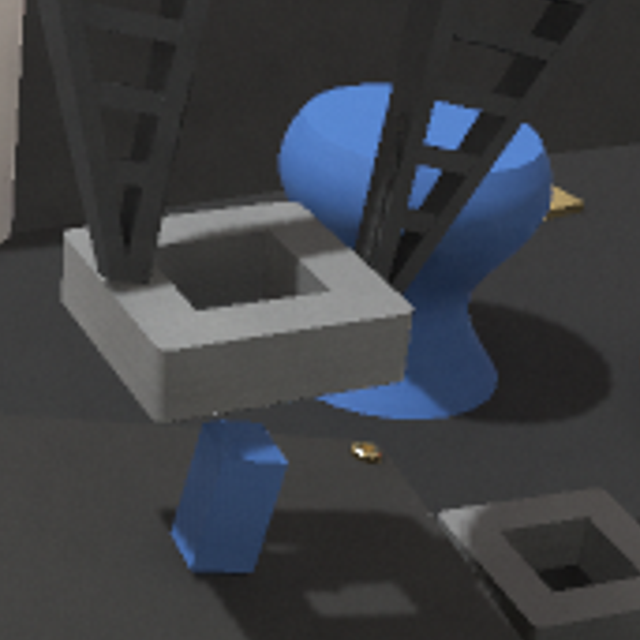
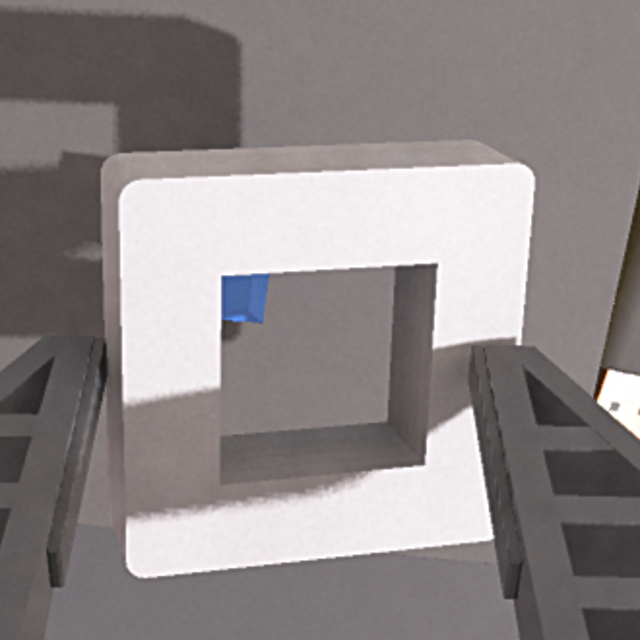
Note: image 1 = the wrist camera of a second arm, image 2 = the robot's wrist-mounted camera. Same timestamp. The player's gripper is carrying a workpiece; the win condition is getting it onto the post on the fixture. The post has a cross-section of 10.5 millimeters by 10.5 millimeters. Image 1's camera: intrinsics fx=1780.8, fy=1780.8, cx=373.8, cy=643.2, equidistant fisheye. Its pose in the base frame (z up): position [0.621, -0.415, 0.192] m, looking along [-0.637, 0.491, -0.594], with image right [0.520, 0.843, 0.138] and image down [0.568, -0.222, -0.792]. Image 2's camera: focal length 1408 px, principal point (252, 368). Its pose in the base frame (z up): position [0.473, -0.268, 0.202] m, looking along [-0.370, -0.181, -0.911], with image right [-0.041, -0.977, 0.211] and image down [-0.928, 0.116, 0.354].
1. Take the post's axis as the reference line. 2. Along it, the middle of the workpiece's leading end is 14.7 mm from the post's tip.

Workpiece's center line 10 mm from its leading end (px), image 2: (323, 370)
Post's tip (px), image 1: (248, 432)
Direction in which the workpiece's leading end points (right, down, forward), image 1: [-0.11, 0.78, 0.61]
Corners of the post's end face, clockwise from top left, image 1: (221, 419), (261, 422), (275, 445), (235, 442)
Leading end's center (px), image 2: (295, 335)
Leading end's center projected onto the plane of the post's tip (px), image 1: (202, 426)
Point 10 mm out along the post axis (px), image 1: (266, 374)

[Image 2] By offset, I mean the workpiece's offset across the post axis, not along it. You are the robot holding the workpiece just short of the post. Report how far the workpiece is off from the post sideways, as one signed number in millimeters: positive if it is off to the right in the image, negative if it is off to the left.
+6.8 mm

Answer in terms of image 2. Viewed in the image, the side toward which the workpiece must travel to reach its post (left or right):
Left
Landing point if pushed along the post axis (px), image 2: (286, 292)
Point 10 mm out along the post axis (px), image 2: (223, 306)
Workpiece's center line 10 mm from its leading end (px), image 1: (233, 277)

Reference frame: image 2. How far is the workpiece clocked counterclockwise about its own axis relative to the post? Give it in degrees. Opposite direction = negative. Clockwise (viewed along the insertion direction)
6.4

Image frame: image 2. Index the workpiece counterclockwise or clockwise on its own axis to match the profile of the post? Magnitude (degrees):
Clockwise, 6.4 degrees
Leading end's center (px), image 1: (228, 338)

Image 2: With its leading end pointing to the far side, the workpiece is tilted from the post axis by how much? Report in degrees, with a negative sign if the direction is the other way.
-2.4

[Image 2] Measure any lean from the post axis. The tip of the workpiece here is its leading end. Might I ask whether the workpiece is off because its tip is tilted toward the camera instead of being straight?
Yes
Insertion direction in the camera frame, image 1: [-0.30, 0.80, 0.52]
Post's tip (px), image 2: (222, 278)

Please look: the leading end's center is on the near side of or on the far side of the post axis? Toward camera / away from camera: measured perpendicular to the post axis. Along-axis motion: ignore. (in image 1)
Near side

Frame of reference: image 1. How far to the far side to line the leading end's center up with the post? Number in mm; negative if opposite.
2.5
